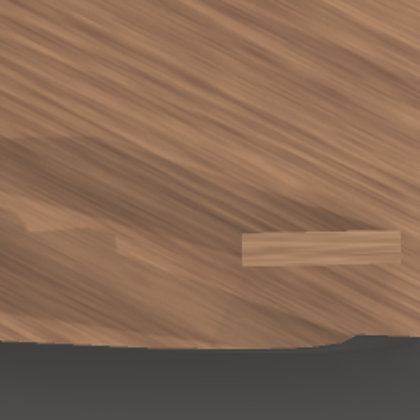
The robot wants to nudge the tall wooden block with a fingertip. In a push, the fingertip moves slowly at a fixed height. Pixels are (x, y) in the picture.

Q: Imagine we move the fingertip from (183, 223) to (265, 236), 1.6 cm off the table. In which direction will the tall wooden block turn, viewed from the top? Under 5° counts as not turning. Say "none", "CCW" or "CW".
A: none
